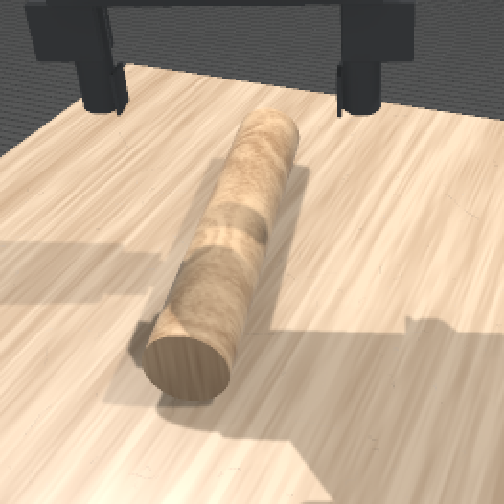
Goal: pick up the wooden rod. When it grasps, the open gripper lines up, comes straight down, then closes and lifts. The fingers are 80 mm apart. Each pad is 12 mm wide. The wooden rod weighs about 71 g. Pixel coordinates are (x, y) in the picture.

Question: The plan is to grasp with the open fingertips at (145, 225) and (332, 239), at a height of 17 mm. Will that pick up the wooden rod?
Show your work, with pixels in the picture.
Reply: Way in: clear.
The fingers overlap it by 14 mm from their tips.
Width at the pads: 30 mm
Once gripped, the pads press on it about 5° from head-on.
Weight: about 71 g
Center of mass: (235, 230), 4 mm horizontally from the middle of where it's gripped
The pads can hold that.
Answer: Yes.
